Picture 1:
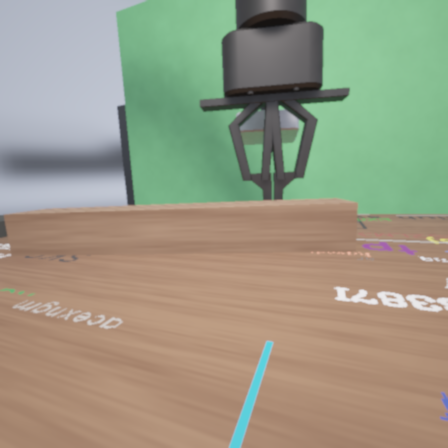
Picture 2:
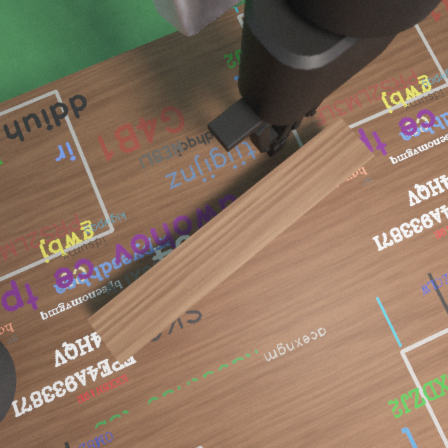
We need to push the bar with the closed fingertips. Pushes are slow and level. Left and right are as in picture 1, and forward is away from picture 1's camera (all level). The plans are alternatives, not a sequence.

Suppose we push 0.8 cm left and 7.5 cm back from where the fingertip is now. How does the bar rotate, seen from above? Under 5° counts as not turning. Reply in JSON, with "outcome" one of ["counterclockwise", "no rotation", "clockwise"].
{"outcome": "clockwise"}

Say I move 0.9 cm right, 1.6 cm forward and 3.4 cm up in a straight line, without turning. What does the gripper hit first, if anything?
Nothing

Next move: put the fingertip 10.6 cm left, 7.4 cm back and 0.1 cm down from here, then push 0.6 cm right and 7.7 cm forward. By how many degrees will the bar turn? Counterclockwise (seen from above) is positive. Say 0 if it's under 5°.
-26
